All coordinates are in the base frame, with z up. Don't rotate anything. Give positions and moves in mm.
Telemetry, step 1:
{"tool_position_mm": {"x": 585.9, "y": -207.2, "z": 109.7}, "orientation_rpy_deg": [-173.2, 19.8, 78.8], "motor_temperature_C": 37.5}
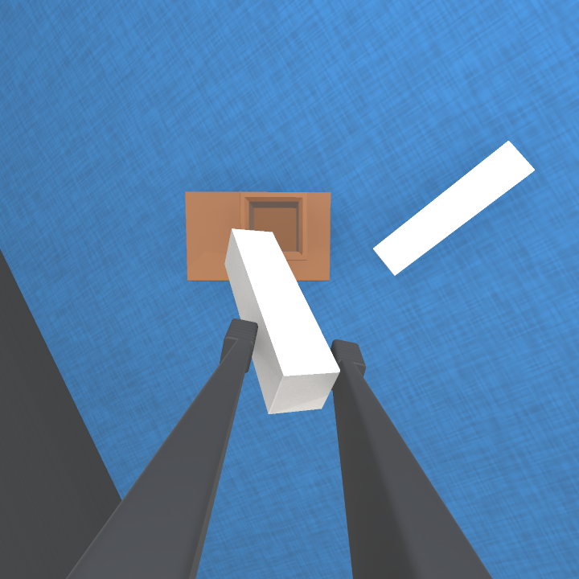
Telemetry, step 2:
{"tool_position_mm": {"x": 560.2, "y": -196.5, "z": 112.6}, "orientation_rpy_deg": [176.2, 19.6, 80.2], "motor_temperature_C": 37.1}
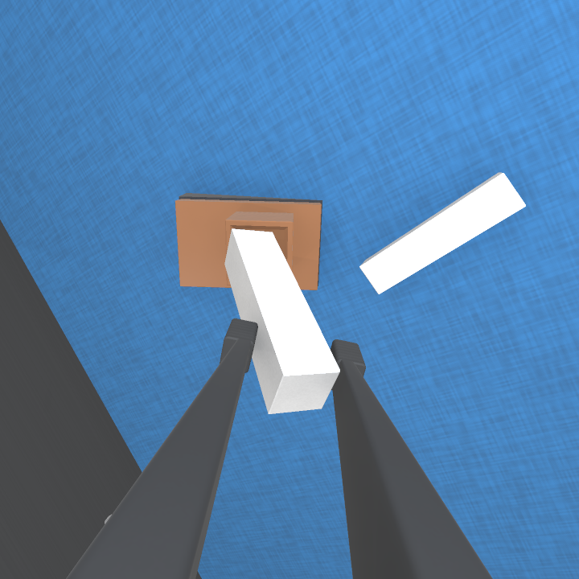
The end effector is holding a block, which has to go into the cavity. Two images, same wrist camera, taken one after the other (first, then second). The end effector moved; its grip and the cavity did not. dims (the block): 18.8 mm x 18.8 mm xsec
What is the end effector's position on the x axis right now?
560.2 mm
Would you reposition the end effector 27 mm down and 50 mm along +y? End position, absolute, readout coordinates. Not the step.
{"x": 560.2, "y": -146.5, "z": 85.6}
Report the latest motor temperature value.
37.1 C
